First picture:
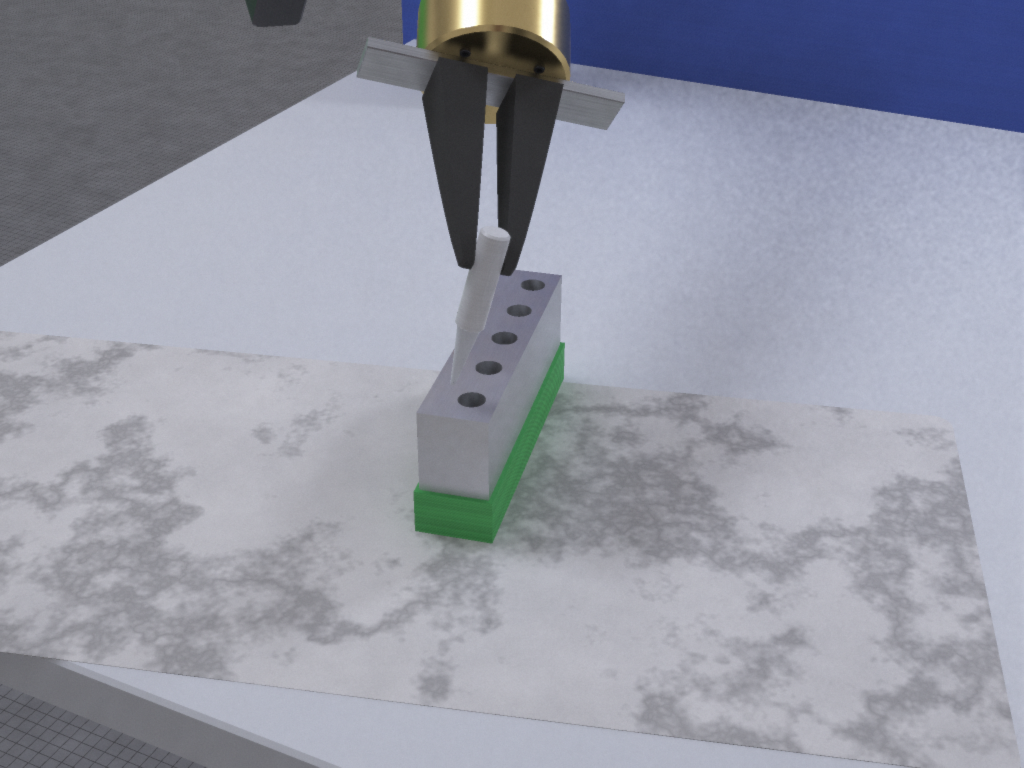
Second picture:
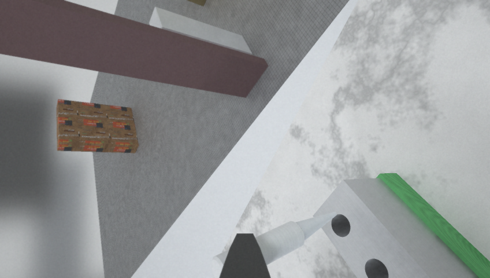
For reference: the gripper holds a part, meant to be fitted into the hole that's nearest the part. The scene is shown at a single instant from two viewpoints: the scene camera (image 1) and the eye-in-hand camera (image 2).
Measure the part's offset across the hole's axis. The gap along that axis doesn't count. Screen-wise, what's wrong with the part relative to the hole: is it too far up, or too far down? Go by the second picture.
It's too far up on the screen.
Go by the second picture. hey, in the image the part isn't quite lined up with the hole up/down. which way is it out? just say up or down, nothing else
up
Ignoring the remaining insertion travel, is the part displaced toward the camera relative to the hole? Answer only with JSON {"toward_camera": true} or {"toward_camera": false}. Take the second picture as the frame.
{"toward_camera": true}
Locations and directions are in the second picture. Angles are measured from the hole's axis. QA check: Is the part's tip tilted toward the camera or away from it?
The tip is tilted 9° toward the camera.
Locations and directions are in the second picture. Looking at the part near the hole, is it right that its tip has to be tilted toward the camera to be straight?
No
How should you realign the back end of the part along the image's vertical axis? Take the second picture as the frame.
Tilt it up
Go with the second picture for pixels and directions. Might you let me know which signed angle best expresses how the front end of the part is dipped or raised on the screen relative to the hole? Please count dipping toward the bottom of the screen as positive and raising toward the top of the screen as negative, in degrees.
-12°
